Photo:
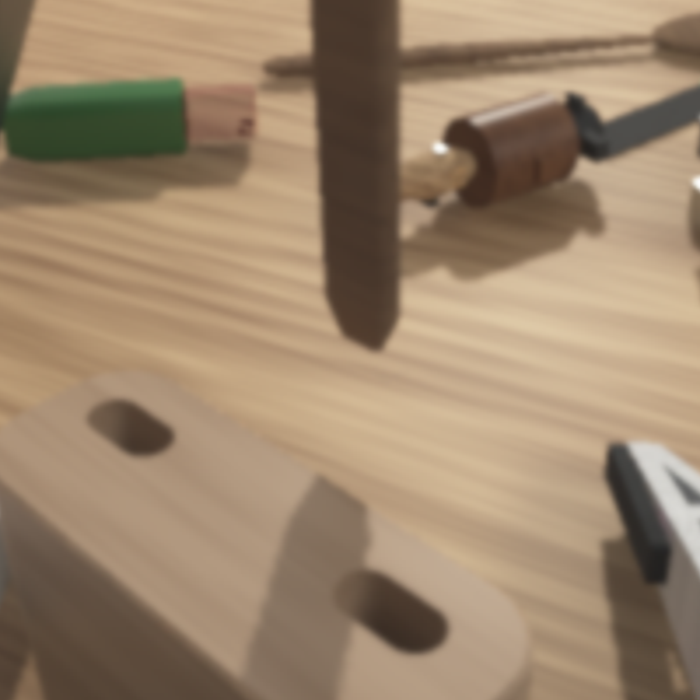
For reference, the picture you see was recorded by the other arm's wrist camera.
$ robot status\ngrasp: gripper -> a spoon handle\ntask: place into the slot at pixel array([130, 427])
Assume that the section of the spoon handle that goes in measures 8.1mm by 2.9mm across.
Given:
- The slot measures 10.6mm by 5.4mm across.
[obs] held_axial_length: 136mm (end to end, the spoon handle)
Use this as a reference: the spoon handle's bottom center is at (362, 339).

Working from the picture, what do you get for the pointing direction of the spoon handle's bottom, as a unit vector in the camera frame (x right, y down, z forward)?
[0.05, 0.75, 0.66]

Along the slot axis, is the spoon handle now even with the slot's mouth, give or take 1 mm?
no

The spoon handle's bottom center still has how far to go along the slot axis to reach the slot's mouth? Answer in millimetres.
7 mm

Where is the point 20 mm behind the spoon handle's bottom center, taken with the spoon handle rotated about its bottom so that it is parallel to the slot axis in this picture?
(357, 146)

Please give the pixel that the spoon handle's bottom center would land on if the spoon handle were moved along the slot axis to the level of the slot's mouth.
(364, 399)

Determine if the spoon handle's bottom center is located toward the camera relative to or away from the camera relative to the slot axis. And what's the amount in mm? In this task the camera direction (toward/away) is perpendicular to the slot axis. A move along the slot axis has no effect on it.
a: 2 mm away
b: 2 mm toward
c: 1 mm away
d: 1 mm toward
c

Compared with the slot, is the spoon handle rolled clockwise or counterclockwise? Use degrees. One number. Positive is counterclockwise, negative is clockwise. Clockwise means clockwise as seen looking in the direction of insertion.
5.0

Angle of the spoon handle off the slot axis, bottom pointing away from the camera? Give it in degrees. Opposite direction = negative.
7.7

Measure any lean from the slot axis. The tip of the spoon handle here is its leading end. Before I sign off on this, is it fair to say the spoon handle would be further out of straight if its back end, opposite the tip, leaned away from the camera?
No
